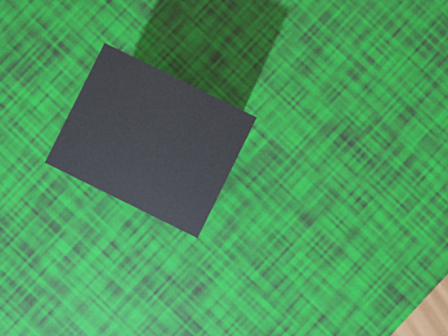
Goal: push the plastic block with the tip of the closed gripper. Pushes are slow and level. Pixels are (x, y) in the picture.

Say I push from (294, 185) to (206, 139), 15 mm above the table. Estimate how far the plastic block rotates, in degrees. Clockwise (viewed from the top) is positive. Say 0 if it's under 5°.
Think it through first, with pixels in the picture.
In the picture, it goes mostly left.
The center of mass is at (159, 145). Projected to the push's height, it's at (163, 147).
The push's line passes above the center of mass.
Pushing left, above the center of mass, turns it counterclockwise.
Answer: -12
